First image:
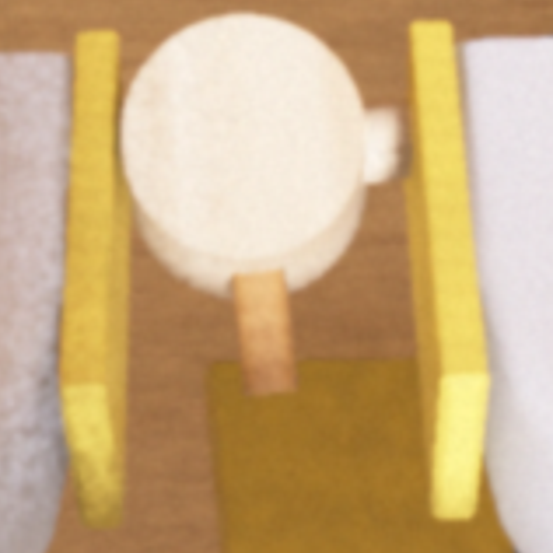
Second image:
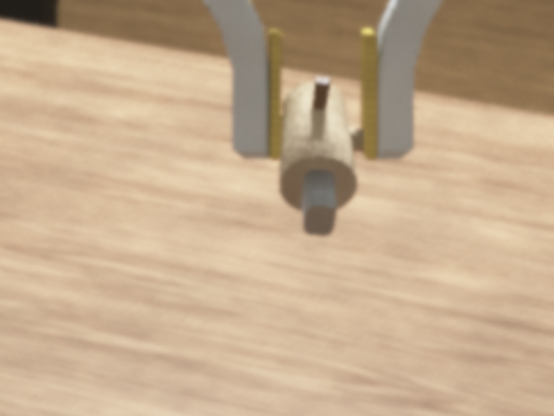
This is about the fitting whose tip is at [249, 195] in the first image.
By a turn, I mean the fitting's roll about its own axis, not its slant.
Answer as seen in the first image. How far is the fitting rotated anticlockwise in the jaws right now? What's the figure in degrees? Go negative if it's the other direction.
+5
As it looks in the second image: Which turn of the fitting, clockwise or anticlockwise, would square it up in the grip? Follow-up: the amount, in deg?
Anticlockwise, 5°
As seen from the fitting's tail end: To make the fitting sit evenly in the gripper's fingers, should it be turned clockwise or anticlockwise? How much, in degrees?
Clockwise, 5°
